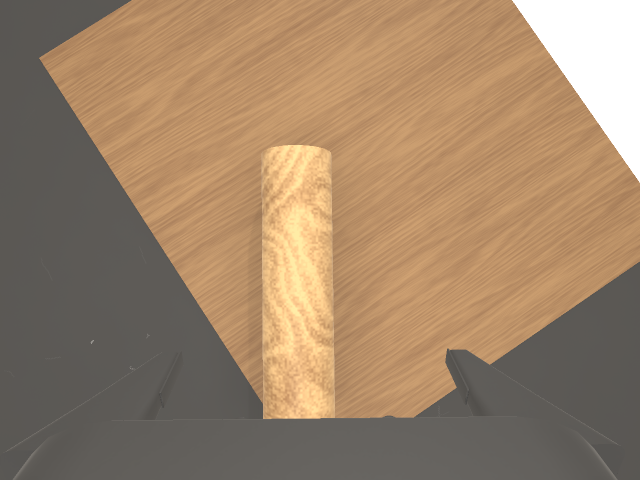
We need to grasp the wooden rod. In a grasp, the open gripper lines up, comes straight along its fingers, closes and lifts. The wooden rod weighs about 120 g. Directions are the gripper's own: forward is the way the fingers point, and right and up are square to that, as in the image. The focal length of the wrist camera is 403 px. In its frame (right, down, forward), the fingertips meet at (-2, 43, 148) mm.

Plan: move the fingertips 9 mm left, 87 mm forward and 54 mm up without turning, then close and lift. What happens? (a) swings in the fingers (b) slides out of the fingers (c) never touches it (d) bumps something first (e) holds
c

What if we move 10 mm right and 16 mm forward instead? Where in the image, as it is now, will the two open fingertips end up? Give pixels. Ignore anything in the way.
(218, 331) and (457, 329)

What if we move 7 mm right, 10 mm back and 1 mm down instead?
(195, 378) and (475, 376)
